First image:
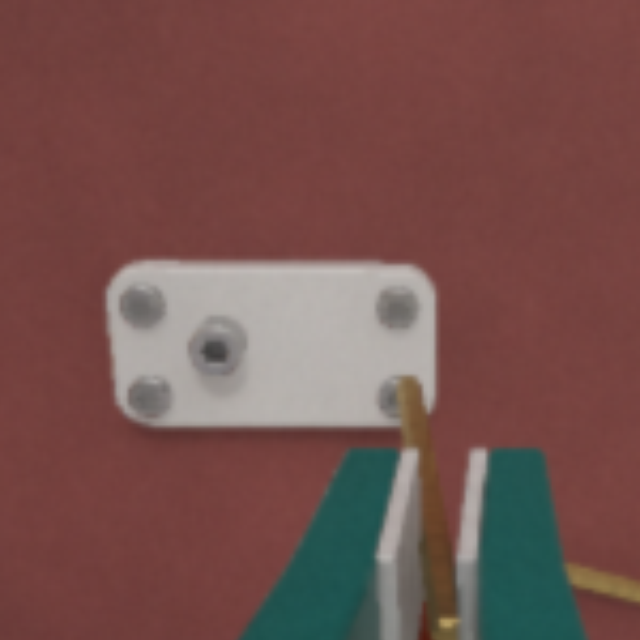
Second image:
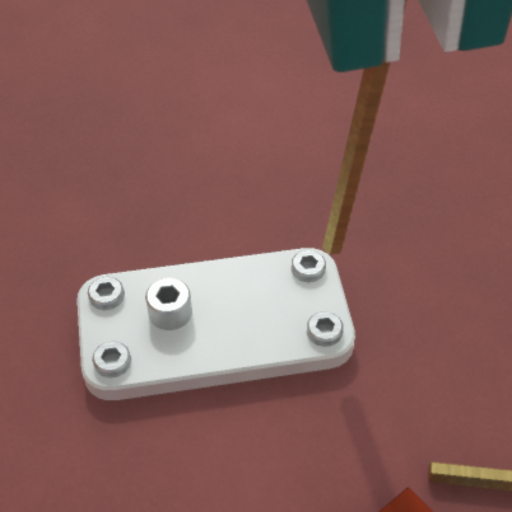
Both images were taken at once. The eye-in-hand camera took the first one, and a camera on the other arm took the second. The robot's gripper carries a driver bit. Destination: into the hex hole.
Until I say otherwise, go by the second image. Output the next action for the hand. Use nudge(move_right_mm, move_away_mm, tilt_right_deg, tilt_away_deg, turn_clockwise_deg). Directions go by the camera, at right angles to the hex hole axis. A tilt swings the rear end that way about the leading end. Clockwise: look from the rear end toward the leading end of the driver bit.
nudge(-28.8, -2.7, -5, -1, 2)
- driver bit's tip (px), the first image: [408, 384]
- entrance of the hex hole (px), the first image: [214, 352]
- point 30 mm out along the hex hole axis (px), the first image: [174, 433]
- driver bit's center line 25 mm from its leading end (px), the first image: [420, 455]
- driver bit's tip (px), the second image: [332, 248]
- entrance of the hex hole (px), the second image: [167, 294]
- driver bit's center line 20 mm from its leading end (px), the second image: [353, 163]
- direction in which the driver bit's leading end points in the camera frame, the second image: [-0.11, 0.60, 0.79]
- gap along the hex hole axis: 9 mm
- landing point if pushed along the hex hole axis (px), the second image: [329, 279]
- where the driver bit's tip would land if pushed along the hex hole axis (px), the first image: [410, 363]

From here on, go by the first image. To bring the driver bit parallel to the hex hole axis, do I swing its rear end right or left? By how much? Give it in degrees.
5 deg left

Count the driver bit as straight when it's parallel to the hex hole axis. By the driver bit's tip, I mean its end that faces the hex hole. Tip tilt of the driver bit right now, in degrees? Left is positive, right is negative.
+5°
